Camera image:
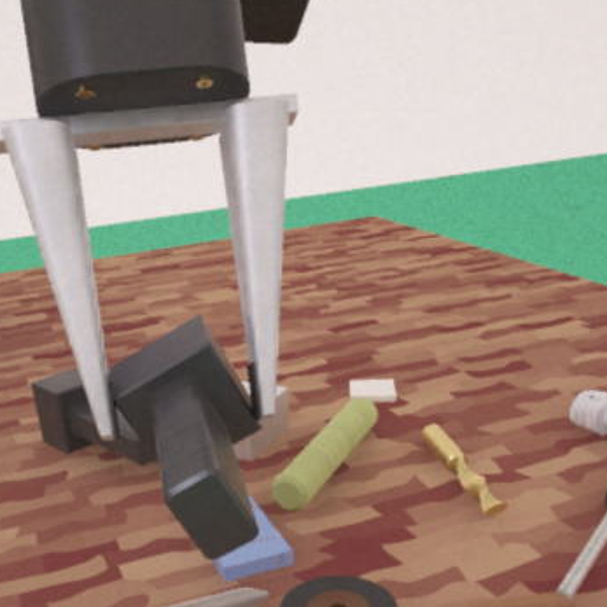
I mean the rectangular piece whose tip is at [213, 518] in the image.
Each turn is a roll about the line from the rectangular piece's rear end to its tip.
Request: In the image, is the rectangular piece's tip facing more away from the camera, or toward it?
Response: Toward
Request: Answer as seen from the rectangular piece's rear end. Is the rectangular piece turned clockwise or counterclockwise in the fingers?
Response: Clockwise
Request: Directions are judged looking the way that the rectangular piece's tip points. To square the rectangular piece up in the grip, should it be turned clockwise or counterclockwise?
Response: Counterclockwise
